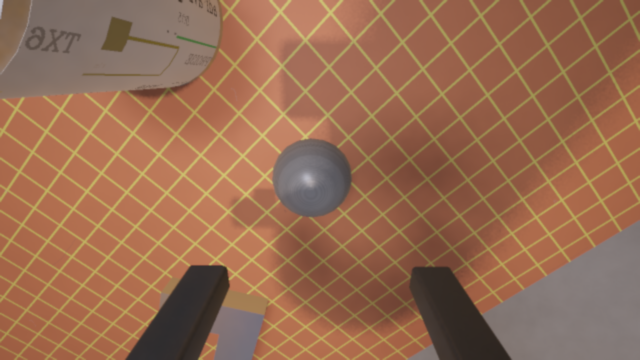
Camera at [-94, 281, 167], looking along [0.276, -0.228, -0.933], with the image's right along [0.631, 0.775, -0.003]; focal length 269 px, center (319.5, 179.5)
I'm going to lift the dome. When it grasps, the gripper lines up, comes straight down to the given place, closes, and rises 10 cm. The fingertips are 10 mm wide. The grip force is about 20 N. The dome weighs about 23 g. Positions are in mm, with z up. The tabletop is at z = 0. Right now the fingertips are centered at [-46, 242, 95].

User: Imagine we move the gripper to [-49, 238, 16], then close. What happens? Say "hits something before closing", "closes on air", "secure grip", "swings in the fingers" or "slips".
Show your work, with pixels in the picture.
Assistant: Open fingertips: [263, 187] and [361, 187]
Their height above the table: 16 mm
Way in: clear.
The fingers overlap it by 10 mm from their tips.
They meet a corner or a slope.
That's too steep for friction to hold.
Answer: slips

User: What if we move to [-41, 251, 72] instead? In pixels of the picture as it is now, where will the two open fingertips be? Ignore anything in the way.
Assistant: [273, 233] and [418, 234]

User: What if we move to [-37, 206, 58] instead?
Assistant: [216, 272] and [336, 273]
